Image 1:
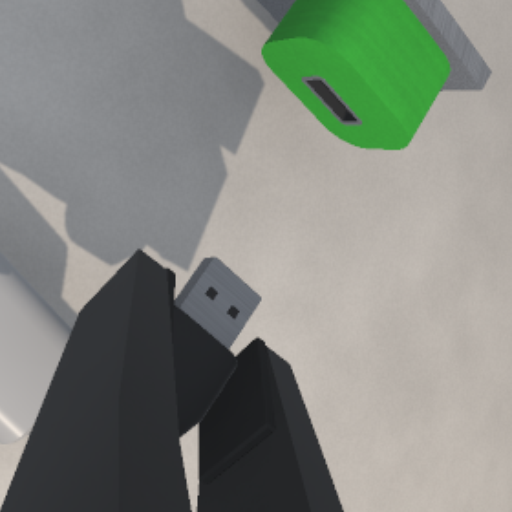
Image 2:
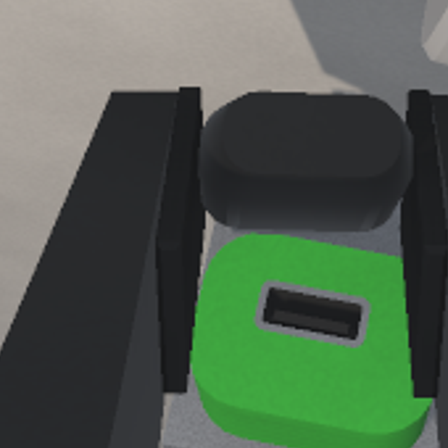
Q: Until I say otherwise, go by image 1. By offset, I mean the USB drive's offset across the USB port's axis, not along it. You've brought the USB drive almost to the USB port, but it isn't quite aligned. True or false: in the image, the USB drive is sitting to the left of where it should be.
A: False

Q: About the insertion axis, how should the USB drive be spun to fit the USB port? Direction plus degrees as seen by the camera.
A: CW 11°

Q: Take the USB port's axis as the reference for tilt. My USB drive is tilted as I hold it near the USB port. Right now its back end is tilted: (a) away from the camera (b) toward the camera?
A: b
